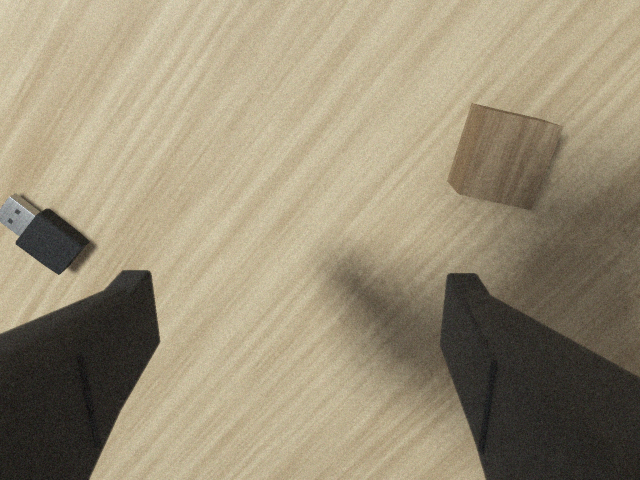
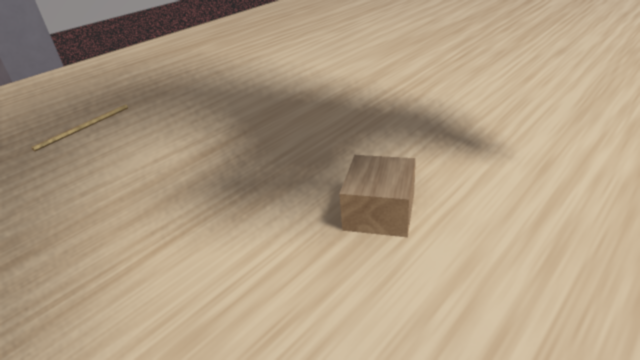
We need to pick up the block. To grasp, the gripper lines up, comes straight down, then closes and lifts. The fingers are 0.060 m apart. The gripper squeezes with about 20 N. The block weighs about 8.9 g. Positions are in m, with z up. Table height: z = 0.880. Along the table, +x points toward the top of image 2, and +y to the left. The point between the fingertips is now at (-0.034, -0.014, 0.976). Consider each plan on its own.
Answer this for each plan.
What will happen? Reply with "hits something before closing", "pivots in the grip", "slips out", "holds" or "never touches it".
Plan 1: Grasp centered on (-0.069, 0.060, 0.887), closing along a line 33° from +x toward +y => slips out
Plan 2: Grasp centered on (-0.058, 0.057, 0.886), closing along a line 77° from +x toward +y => holds
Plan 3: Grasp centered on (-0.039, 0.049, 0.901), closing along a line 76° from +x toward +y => never touches it
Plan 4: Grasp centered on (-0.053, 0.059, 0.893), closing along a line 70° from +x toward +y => holds
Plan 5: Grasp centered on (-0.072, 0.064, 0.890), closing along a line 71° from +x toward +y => never touches it
